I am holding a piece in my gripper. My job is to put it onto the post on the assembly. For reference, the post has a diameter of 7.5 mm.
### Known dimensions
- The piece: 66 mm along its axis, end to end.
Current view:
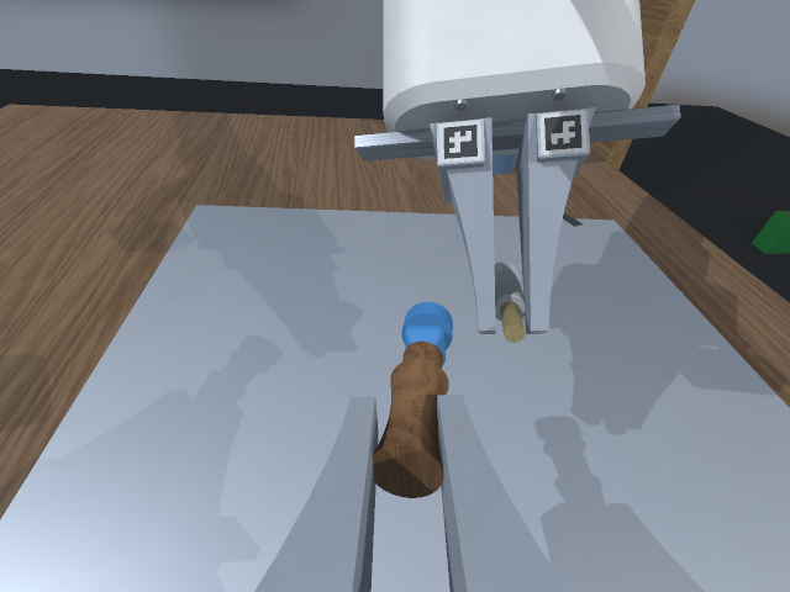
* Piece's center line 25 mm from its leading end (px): (422, 363)

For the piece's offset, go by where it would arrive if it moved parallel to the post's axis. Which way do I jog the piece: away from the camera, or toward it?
away

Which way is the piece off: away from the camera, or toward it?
toward
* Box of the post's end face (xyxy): [503, 325, 525, 342]
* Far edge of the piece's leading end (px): (430, 342)
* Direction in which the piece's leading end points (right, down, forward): [0.15, -0.46, 0.88]
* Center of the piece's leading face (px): (428, 322)
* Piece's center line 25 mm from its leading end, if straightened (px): (422, 363)
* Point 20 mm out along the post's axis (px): (520, 367)
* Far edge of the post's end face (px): (514, 342)
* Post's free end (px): (514, 333)
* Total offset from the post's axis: 31 mm
